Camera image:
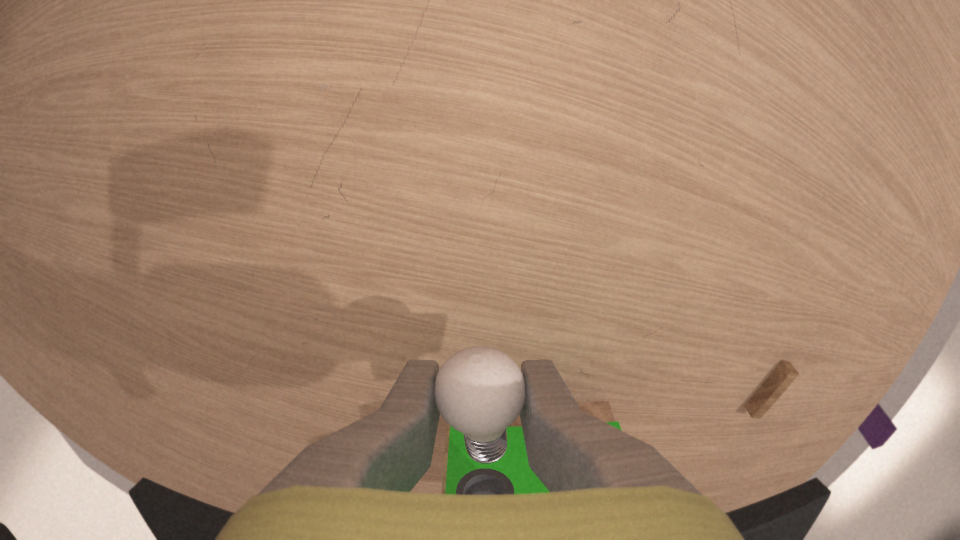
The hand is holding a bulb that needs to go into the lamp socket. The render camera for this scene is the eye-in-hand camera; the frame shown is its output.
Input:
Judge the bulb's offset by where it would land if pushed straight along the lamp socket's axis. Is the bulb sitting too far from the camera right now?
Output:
Yes

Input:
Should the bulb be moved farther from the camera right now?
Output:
No

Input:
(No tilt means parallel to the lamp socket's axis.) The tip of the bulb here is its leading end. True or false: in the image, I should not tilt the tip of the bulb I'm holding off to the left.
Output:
False

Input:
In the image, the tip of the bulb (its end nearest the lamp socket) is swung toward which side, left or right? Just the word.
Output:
right

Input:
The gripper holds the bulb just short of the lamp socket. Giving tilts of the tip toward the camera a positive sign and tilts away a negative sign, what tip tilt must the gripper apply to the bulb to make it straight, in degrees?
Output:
+2°

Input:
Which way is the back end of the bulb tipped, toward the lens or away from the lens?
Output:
Toward the lens

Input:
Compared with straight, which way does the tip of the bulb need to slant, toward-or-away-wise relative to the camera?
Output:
Toward the camera
